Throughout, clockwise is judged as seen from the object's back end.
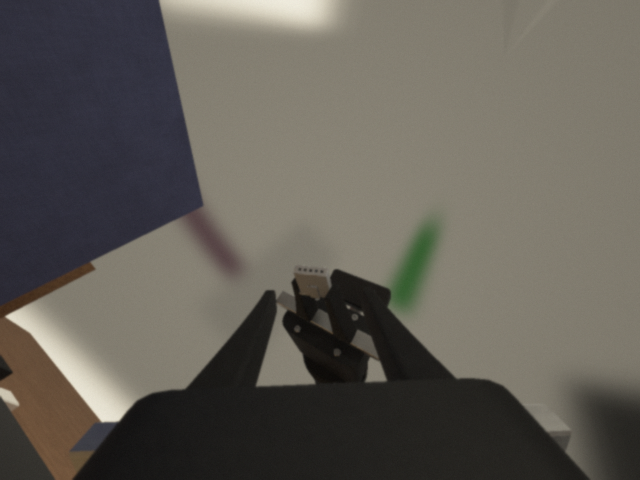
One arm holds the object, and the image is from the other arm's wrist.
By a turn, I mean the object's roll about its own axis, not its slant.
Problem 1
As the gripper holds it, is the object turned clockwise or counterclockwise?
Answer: clockwise
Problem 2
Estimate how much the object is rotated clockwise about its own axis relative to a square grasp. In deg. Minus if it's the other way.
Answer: 20
